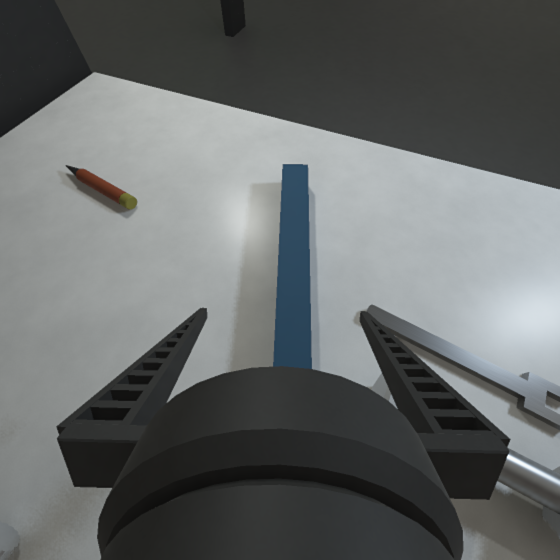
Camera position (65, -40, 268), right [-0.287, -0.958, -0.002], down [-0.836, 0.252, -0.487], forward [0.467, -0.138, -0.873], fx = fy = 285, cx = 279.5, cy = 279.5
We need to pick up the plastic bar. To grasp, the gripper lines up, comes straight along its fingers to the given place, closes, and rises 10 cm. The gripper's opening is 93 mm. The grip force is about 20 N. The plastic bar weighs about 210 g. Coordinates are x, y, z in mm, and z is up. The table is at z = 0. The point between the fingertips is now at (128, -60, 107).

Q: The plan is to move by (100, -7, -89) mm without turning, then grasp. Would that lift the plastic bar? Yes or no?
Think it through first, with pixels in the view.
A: Open fingertips: (216, 258) and (305, 260)
Their height above the table: 18 mm
Way in: a finger hits the plastic bar at (306, 269).
Answer: No

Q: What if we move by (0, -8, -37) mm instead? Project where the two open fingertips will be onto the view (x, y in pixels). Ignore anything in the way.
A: (230, 329) and (358, 332)

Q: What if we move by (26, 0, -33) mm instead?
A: (211, 299) and (334, 302)

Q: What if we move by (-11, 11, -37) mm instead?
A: (206, 351) and (338, 354)

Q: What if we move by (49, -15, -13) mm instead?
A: (220, 254) and (346, 257)
